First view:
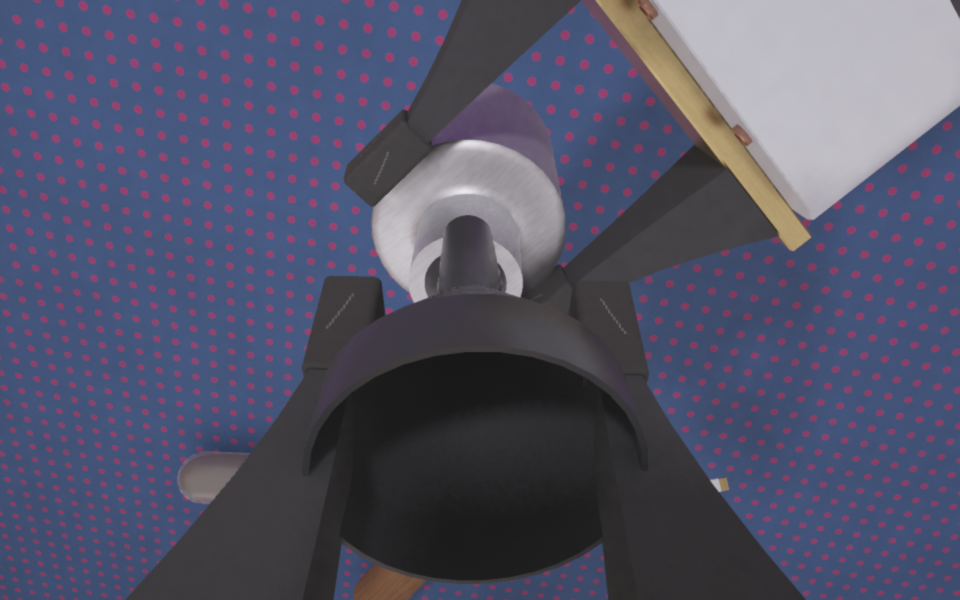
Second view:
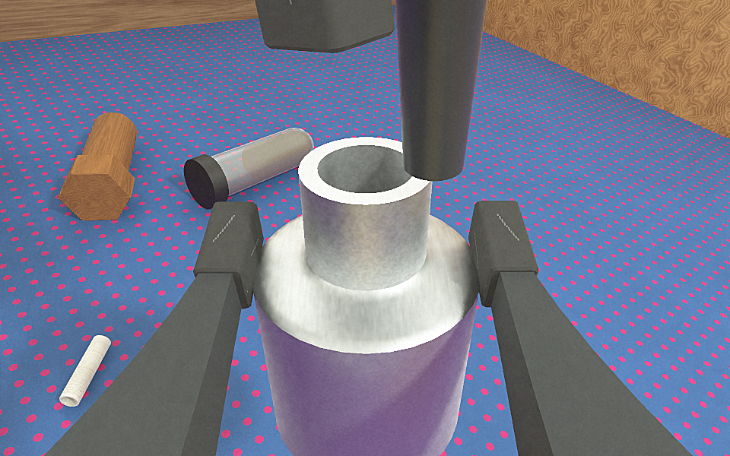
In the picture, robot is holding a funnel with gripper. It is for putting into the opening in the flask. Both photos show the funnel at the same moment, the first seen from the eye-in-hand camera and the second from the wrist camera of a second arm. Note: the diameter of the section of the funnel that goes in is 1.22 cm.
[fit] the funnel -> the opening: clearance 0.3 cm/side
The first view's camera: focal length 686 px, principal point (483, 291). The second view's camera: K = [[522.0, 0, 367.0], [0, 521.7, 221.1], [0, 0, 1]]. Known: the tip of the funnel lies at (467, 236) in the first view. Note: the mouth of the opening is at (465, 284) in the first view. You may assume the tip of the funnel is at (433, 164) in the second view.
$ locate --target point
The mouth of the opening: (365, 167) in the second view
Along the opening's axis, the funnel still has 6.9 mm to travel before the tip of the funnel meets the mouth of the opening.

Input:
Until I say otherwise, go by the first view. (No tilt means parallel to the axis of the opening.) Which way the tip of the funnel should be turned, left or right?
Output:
It should be turned to the right.
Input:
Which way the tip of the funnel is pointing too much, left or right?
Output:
It points too much to the left.
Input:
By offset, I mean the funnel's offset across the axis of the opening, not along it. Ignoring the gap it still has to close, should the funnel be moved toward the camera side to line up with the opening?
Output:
No
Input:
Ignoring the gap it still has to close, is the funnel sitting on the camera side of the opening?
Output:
Yes
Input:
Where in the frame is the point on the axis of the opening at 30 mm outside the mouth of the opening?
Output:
(460, 373)
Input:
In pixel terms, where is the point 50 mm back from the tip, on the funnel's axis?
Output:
(474, 412)
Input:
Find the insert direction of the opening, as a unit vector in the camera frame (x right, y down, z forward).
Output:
[0.01, -0.55, 0.84]
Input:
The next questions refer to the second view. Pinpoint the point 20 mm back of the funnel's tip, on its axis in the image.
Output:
(439, 41)
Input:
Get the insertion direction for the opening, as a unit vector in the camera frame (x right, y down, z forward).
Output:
[0.00, 0.81, 0.58]
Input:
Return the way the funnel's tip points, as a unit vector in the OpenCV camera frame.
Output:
[0.04, 0.79, 0.61]
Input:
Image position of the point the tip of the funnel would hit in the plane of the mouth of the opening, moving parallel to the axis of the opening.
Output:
(430, 200)
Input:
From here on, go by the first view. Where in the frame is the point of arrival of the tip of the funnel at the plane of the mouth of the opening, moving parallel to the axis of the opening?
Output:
(468, 220)
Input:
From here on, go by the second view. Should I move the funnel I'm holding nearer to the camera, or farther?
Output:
I should move it farther.
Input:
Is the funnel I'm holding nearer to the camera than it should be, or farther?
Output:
It's nearer than it should be.
